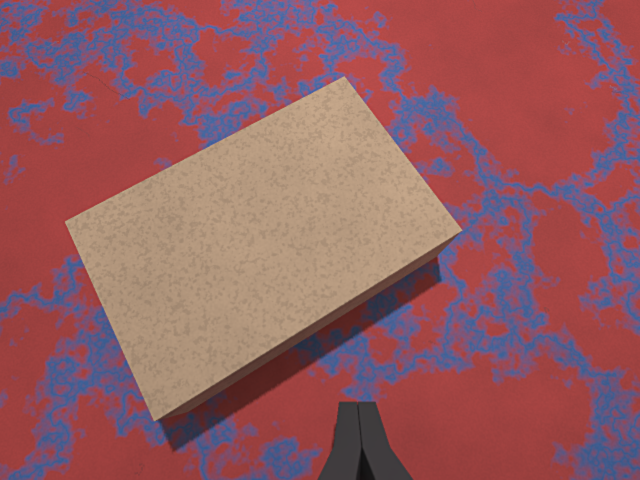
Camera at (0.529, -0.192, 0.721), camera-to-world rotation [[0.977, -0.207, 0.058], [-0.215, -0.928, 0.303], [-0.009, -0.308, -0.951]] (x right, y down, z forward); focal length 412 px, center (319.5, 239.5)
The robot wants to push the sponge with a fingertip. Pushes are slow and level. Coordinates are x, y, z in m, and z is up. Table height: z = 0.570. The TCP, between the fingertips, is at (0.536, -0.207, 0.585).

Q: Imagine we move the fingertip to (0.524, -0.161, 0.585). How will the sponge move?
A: It slides along with almost no turn.
